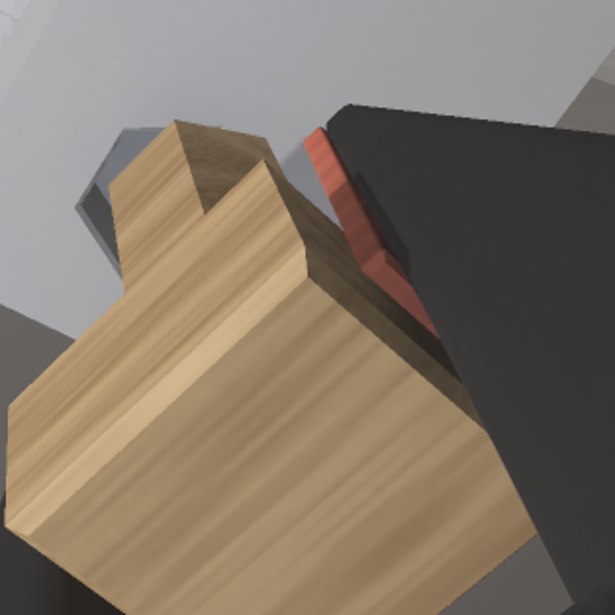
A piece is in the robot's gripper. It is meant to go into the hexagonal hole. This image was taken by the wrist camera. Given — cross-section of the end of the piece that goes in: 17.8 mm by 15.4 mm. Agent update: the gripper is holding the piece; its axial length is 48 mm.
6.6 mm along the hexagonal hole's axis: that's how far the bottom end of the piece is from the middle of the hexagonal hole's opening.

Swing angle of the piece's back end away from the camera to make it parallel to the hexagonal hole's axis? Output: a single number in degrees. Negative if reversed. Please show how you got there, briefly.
Tip at (198, 200)
30 mm back along its center line: (250, 365)
If it were straight, that would be at (242, 375)
The difference has a component of 8.9 px closer to the camera
At about 11.59 px/mm, that's 8.9 / 11.59 = 0.8 mm
Its back end leans asin(0.8 / 30) = 2° that way, so its tip points farther from the camera
Final answer: 2

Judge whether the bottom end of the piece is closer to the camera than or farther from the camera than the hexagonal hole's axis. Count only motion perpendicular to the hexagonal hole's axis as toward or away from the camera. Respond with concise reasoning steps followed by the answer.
Tip at (198, 200), hexagonal hole at (172, 206)
Gap along the axis ≈ 6.6 mm
Pushed straight in, it lands at (191, 172)
Its miss has a component of 28.5 px closer to the camera
Scale that way ≈ 8.93 px/mm
Offset = 28.5 / 8.93 = 3.2 mm
Final answer: Closer

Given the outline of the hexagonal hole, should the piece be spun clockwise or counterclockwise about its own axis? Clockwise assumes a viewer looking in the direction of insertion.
Counterclockwise

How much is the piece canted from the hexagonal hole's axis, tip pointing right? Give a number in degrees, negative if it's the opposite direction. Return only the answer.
-1

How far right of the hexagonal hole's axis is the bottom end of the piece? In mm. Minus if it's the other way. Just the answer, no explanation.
2.6

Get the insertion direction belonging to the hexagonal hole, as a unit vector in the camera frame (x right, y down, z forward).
[-0.02, -0.38, 0.93]

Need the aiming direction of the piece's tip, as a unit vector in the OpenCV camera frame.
[-0.03, -0.35, 0.94]

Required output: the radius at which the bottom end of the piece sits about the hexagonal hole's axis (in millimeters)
4.1
